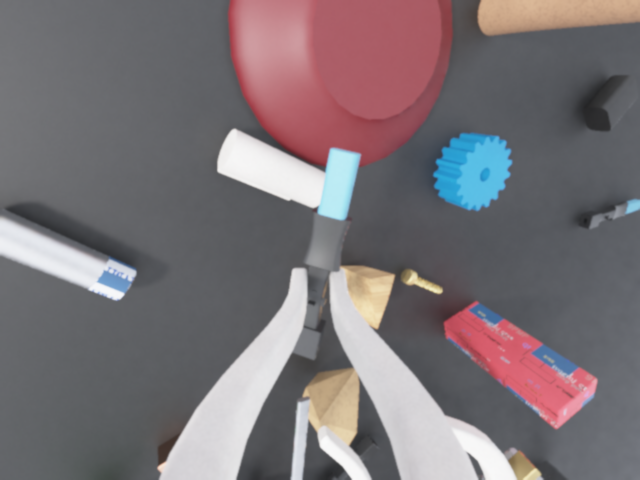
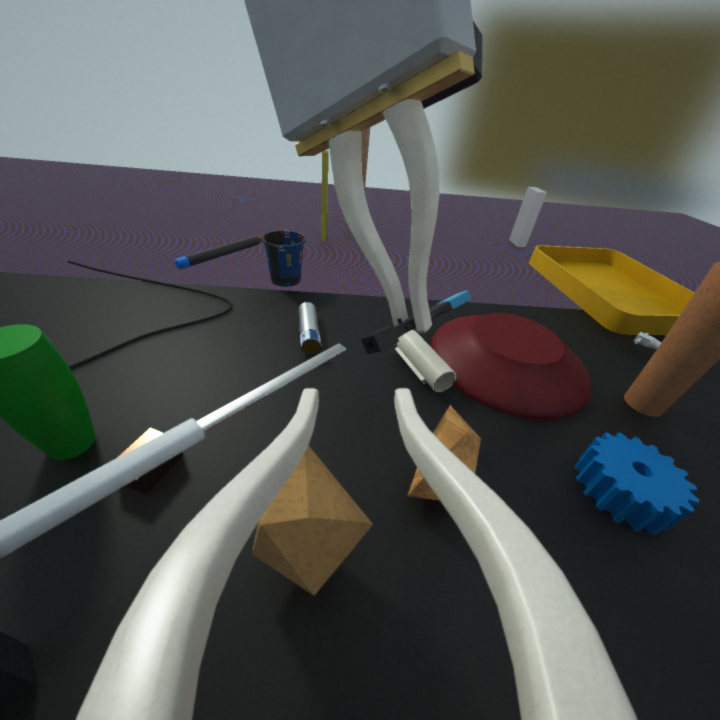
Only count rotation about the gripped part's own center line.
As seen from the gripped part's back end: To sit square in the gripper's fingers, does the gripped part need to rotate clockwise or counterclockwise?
counterclockwise

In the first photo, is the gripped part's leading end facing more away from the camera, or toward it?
away

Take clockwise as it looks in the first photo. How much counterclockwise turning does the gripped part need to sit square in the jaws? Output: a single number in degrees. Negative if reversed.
+15
